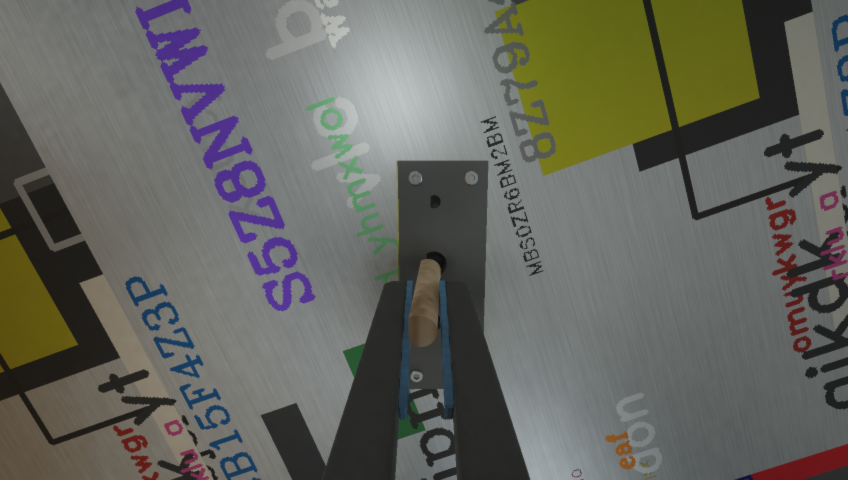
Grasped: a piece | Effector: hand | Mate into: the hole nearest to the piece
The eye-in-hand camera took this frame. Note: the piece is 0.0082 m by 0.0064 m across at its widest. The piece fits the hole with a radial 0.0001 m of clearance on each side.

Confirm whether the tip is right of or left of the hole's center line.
Left
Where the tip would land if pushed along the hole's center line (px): (428, 269)
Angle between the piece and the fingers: 16°
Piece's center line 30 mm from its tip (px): (420, 319)
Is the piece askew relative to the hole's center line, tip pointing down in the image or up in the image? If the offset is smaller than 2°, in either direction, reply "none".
Up
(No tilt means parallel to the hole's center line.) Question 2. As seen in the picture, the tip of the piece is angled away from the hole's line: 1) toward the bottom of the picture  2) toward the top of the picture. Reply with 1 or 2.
2
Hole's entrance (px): (434, 263)
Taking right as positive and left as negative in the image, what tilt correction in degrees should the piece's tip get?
-5°
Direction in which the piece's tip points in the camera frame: [0.06, -0.31, 0.95]
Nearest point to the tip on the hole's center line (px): (434, 265)
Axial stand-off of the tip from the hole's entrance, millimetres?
Hard to tell when looking along the axis: about 0 to 8 mm. A look from the side would help.
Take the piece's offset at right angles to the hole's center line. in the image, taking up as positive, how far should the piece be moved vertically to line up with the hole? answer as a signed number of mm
+2 mm
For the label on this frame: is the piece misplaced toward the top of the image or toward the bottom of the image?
Bottom
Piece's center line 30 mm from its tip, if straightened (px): (430, 300)
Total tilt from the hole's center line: 10°
